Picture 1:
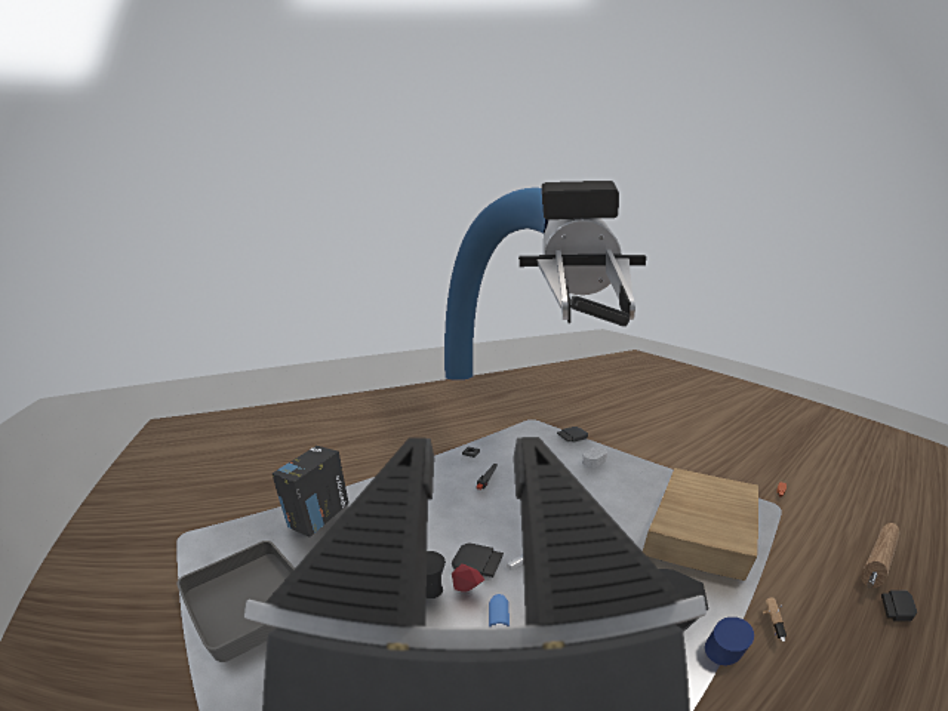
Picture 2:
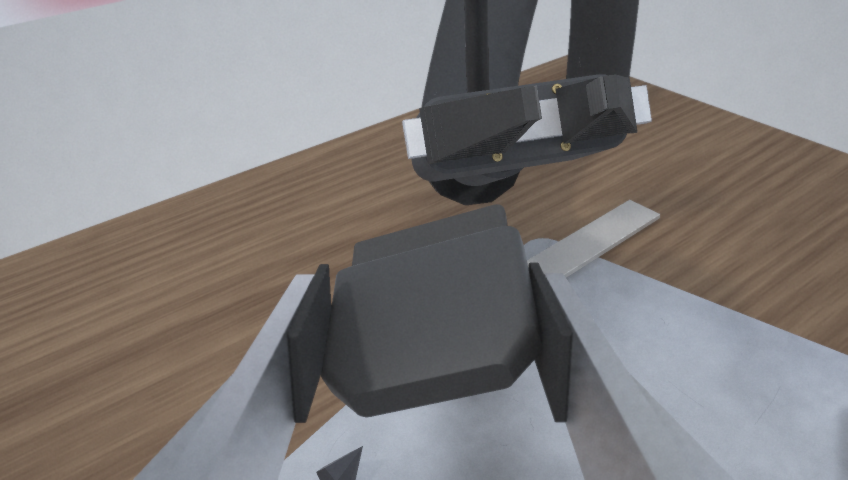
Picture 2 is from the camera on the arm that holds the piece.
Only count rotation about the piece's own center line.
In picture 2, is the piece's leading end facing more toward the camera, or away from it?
away
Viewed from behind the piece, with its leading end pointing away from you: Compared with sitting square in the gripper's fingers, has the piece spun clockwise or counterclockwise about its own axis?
counterclockwise
